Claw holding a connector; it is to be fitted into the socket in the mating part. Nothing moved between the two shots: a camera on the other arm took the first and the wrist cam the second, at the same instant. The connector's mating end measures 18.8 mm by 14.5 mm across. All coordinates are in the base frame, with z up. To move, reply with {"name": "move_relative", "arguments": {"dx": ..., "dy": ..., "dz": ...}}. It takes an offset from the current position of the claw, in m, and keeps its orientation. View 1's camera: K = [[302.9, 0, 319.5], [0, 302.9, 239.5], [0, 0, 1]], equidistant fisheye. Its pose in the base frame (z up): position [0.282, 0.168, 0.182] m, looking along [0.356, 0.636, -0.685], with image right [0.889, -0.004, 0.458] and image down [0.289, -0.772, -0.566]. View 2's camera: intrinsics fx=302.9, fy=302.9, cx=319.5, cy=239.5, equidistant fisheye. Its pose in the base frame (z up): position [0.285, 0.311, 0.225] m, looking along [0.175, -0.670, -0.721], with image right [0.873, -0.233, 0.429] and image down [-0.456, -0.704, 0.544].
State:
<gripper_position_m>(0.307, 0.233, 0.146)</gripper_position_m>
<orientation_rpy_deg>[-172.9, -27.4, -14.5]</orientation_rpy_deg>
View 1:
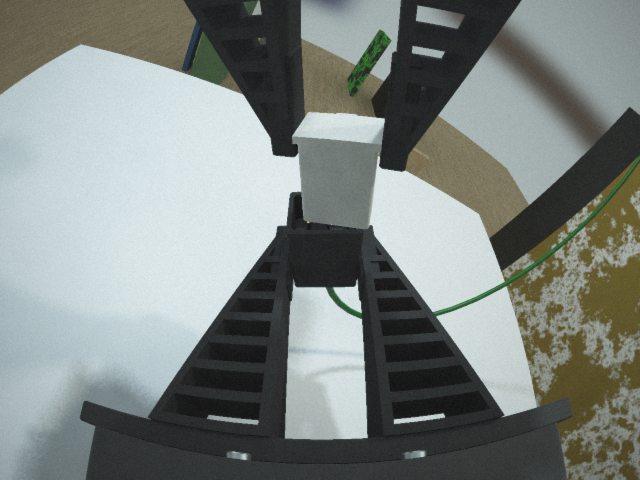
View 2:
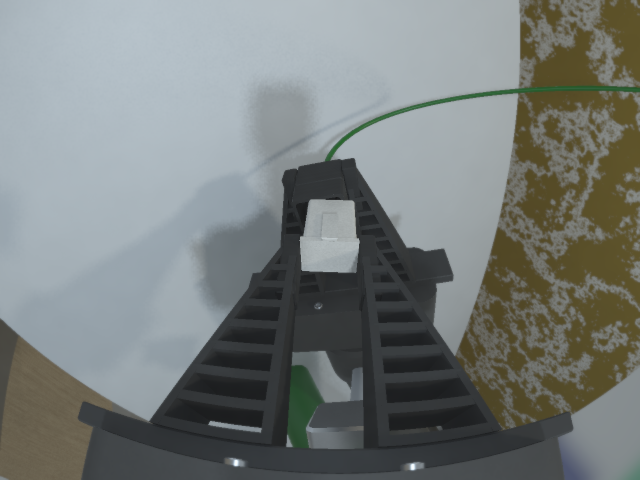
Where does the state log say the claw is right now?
(0.307, 0.233, 0.146)

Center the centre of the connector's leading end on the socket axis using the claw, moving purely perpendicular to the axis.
{"name": "move_relative", "arguments": {"dx": -0.004, "dy": 0.000, "dz": -0.002}}

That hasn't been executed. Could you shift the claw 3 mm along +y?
{"name": "move_relative", "arguments": {"dx": 0.000, "dy": 0.003, "dz": 0.000}}

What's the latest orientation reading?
[-172.9, -27.4, -14.5]
